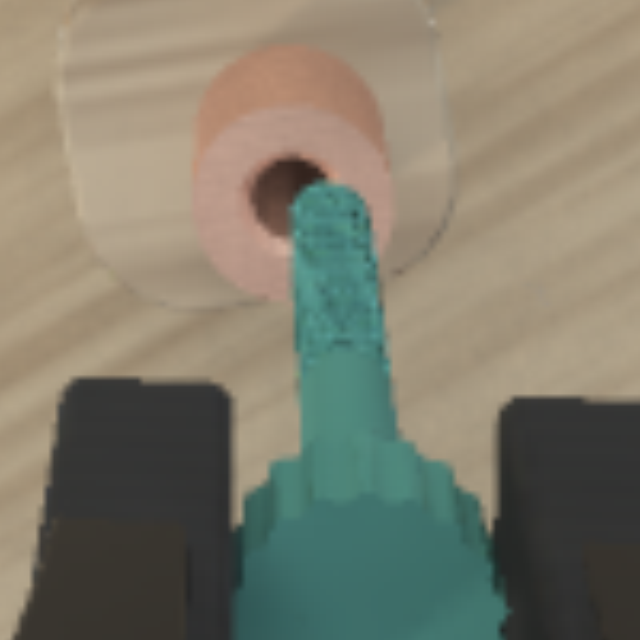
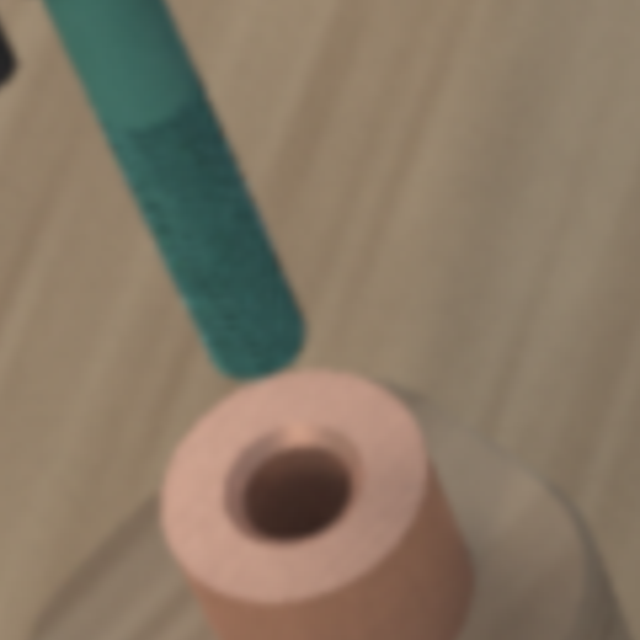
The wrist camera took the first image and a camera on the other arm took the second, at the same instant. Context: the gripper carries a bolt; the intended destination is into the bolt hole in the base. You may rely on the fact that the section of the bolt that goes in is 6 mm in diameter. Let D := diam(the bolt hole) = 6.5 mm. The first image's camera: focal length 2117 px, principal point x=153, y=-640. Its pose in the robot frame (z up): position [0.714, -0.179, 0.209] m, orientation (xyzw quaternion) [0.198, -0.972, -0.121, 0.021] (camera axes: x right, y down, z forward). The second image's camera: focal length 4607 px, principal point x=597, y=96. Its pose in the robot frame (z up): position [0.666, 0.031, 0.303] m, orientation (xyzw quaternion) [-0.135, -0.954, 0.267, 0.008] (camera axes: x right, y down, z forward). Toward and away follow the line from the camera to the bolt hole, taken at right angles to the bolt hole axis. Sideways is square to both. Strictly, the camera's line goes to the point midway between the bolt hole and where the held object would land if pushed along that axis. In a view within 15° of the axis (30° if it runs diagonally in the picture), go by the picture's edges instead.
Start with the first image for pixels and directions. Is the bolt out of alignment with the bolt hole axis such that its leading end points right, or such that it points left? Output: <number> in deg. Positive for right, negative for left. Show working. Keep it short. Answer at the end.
Leading end at x=329, y=219
30 mm back along its center line: x=351, y=456
If it were straight, that would be at x=351, y=456
The difference has a component of 0.0 px right
At about 17.19 px/mm, that's 0.0 / 17.19 = 0.0 mm
Its rear end leans asin(0.0 / 30) = 0° that way
Answer: 0

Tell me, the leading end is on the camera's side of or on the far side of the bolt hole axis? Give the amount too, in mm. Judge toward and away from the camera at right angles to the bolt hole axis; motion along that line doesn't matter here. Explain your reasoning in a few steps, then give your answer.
The first image: leading end at x=329, y=219, bolt hole at x=293, y=204
The second image: leading end at x=258, y=341, bolt hole at x=293, y=484
Let g be the gap along the axis, d the offset away from the first image's camera, and s the offset to the right in the first image
s ≈ 2.7 mm
In the first image it looks 1.1 mm out along the axis: 0.42 g + 0.91 d - 0.02 s = 1.1
In the second image it looks 8.1 mm out along the axis: 0.6 g - 0.76 d + 0.26 s = 8.1
Solving: g = 8.8 mm, d = -2.8 mm
Answer: Camera's side, 2.8 mm

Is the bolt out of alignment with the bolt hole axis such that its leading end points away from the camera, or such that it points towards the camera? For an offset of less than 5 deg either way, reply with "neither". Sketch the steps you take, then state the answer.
Leading end at x=329, y=219
30 mm back along its center line: x=351, y=456
If it were straight, that would be at x=351, y=456
The difference has a component of 0.0 px away from the camera
At about 16.67 px/mm, that's 0.0 / 16.67 = 0.0 mm
Its rear end leans asin(0.0 / 30) = 0° that way
Answer: neither

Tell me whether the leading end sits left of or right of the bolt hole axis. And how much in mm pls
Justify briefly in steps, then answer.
Leading end at x=329, y=219, bolt hole at x=293, y=204
Gap along the axis ≈ 8.8 mm
Pushed straight in, it lands at x=325, y=166
Its miss has a component of 34.6 px right
Scale that way ≈ 13.06 px/mm
Offset = 34.6 / 13.06 = 2.6 mm
Answer: Right, 2.6 mm
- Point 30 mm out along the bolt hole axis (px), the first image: x=304, y=421
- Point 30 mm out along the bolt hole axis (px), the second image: x=148, y=170
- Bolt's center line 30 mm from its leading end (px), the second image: x=107, y=7
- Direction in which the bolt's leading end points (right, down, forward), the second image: [0.20, 0.61, 0.77]
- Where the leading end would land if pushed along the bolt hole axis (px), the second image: x=298, y=428
